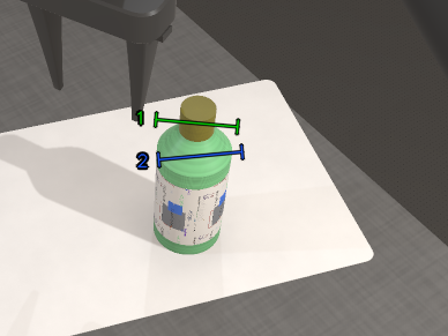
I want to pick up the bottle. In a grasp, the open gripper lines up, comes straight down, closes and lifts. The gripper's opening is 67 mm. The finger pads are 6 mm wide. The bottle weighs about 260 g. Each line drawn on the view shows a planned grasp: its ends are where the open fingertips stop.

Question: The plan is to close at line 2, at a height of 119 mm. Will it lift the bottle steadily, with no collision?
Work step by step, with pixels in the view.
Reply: Open fingertips: [158, 159] and [242, 151]
Way in: clear.
The fingers overlap it by 8 mm from their tips.
They meet a corner or a slope.
That's too steep for friction to hold.
Answer: No.
